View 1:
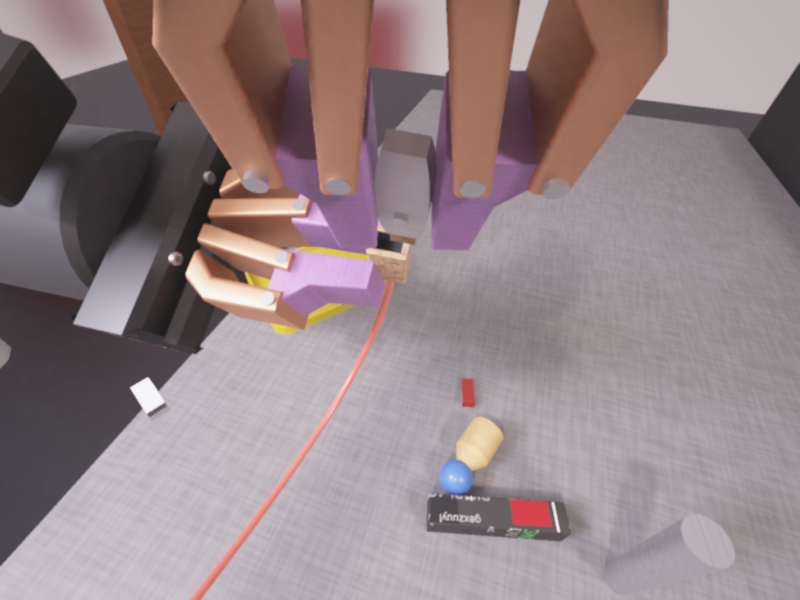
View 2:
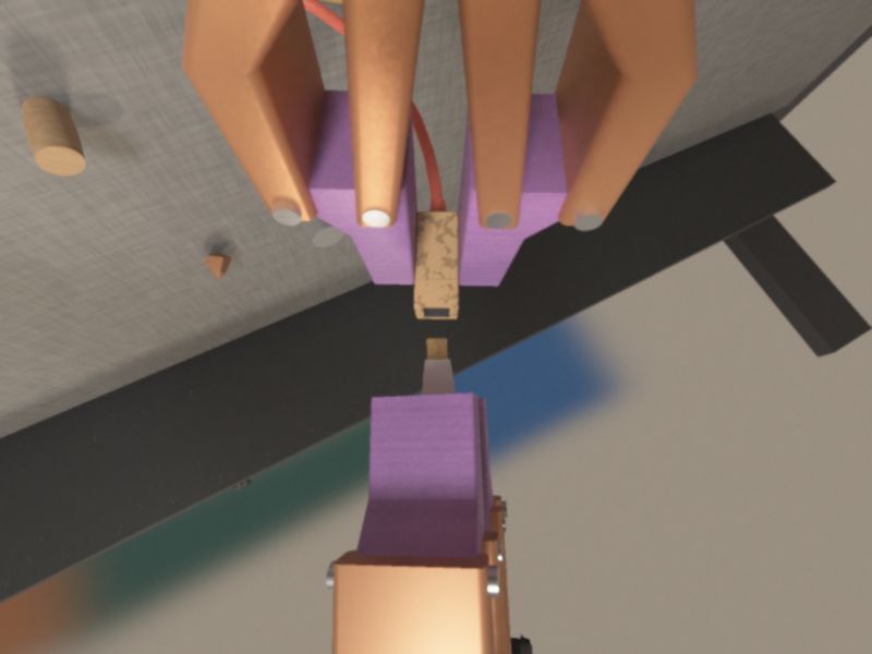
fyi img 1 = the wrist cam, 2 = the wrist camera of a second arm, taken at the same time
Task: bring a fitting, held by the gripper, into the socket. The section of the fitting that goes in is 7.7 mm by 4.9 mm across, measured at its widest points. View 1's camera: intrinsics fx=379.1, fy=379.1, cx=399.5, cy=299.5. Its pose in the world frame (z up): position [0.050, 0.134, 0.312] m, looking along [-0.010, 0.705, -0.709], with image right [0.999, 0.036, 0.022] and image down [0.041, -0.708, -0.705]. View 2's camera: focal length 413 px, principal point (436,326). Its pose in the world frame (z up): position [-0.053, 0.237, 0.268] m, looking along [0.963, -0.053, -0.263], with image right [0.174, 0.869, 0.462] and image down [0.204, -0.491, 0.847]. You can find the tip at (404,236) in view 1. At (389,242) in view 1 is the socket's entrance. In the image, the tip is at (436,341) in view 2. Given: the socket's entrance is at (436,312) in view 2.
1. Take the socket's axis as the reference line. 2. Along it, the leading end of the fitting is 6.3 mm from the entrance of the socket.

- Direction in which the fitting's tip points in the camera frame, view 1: [0.00, 0.32, 0.95]
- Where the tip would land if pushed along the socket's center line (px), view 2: (436,317)
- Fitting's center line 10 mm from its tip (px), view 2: (437,380)
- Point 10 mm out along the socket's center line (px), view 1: (388,227)
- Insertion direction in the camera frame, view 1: [0.00, 0.28, 0.96]
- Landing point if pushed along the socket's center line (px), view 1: (403,244)
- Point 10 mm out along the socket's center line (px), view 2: (436,352)
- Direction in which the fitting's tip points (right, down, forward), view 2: [-0.03, -0.98, 0.22]
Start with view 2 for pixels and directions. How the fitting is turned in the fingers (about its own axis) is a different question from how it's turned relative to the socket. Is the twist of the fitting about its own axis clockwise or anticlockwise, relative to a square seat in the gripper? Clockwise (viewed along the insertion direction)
Clockwise
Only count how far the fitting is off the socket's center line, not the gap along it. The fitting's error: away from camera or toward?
Away from the camera.
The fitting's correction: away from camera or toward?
Toward the camera.
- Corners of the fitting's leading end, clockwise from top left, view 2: (426,338), (446,337), (445,343), (427,344)
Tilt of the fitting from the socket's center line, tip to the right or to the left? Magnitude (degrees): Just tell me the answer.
Left, 3°
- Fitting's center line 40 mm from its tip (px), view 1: (406,143)
